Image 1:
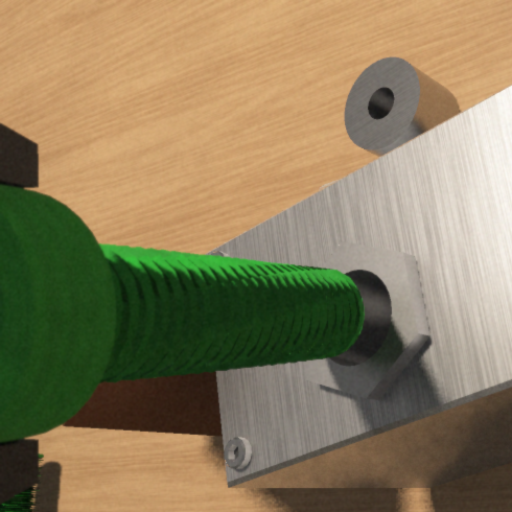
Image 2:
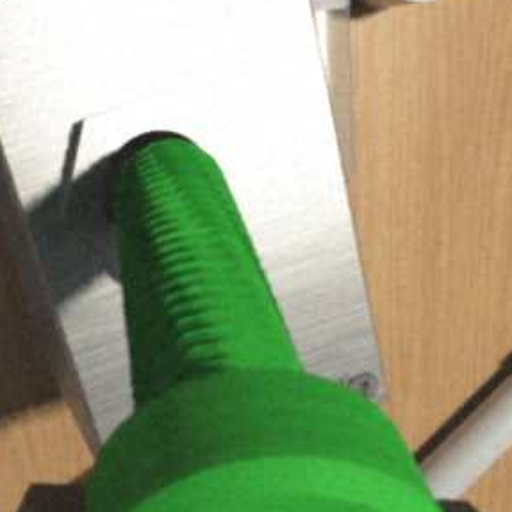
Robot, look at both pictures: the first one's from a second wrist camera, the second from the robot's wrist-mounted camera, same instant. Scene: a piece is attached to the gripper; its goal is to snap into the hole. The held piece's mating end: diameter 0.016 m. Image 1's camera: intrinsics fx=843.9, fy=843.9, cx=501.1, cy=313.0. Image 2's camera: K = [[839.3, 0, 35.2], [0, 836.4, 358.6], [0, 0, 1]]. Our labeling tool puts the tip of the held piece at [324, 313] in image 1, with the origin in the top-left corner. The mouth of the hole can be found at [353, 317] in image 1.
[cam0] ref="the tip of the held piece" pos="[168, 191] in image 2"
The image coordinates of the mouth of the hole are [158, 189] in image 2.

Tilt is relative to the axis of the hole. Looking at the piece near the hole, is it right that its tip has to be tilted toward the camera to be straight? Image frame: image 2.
Yes

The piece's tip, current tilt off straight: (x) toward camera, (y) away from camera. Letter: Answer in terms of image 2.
y

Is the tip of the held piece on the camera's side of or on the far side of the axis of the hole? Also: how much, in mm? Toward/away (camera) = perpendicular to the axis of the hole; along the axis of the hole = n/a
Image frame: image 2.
1 mm to the camera's side

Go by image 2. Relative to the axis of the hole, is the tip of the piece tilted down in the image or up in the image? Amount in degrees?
18° up

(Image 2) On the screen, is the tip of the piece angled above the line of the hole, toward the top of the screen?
Yes
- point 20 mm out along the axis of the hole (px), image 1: [268, 296]
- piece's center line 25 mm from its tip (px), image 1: [240, 313]
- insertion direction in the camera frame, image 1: [0.53, 0.17, 0.83]
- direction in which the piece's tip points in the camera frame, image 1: [0.28, 0.00, 0.96]
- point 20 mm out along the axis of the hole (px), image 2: [202, 206]
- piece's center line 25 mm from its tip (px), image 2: [188, 272]
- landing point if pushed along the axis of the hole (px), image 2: [155, 186]
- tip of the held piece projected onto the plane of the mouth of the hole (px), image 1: [351, 320]
